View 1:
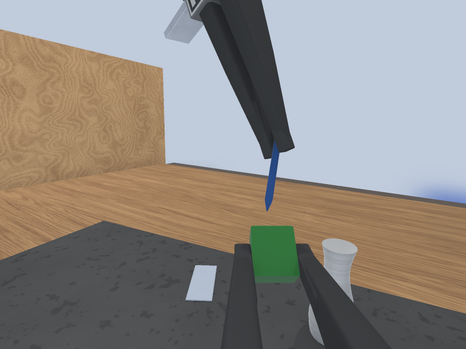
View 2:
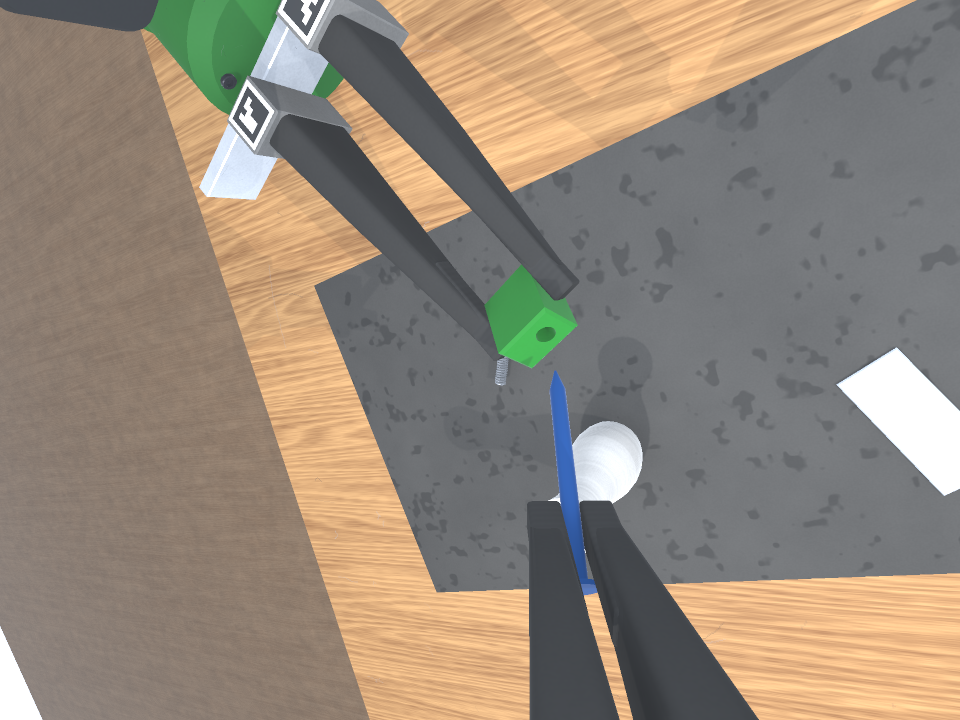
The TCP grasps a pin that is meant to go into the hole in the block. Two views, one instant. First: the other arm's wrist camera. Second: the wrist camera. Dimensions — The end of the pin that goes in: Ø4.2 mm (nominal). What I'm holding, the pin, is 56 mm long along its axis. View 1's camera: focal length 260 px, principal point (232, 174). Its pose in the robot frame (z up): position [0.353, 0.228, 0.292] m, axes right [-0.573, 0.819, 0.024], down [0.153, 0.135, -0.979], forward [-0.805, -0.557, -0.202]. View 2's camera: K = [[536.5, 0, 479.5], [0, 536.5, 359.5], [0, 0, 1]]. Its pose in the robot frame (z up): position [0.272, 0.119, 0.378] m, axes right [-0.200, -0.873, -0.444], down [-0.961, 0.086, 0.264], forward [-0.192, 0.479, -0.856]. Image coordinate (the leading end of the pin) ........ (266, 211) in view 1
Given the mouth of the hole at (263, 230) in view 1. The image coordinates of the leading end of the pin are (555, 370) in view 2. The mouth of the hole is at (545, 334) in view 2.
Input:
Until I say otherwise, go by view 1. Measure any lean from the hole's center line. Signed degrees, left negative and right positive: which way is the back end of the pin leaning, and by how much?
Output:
+12°
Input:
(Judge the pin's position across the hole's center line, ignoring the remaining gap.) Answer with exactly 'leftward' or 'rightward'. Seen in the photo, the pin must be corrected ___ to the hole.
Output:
leftward
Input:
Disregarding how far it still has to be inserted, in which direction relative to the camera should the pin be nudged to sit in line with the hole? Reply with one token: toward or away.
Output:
toward
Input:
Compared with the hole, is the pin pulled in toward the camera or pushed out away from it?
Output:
Pushed out
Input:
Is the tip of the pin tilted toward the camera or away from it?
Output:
away
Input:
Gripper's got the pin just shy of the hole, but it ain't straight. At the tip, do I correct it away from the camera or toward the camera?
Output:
Toward
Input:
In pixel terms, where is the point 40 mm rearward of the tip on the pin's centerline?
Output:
(276, 149)
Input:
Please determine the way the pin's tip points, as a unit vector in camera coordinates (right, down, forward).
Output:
[-0.20, 0.84, -0.50]
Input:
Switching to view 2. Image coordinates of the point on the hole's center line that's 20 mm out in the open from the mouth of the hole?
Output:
(566, 387)
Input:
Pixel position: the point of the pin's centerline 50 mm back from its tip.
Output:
(576, 562)
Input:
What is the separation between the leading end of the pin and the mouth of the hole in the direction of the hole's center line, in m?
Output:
0.0112 m
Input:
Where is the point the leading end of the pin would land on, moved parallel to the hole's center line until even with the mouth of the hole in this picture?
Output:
(544, 342)
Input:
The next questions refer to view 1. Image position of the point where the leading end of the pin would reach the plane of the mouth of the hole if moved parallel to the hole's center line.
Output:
(268, 231)
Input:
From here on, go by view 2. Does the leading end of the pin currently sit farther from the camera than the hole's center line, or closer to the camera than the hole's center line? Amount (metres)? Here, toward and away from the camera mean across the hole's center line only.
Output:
farther, 0.0028 m
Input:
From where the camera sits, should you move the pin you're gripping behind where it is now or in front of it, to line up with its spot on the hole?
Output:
In front
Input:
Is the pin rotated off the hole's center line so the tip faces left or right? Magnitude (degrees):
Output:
right, 12°
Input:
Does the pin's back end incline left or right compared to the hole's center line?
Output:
left
